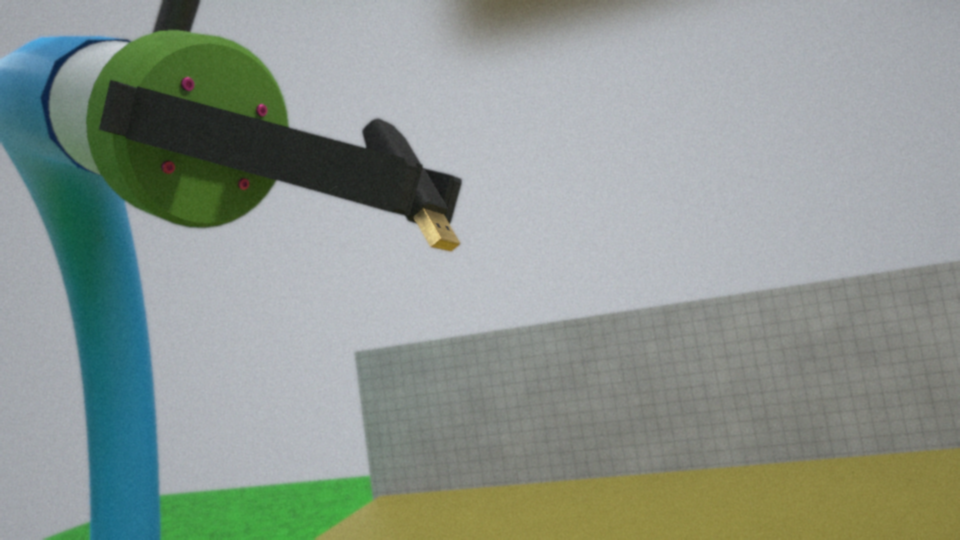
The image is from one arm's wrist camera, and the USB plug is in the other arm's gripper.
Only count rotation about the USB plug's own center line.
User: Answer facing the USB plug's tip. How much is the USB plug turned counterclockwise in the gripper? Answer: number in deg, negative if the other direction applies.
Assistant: -2
